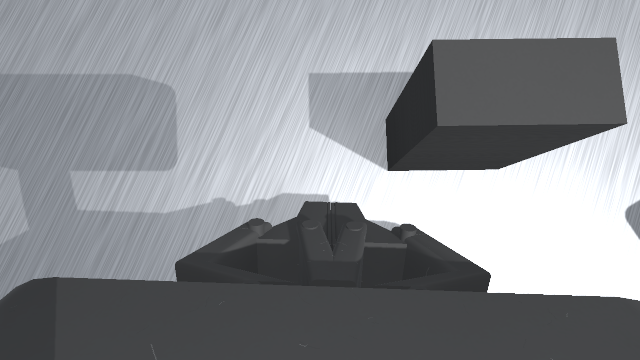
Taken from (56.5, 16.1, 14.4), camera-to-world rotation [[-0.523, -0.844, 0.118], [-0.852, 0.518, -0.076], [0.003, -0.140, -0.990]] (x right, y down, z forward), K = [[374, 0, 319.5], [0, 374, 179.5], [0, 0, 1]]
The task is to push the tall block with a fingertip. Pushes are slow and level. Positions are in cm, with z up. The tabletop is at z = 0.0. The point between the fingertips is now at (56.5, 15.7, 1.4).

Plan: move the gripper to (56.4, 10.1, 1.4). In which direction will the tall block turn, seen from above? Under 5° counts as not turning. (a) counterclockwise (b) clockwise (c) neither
c
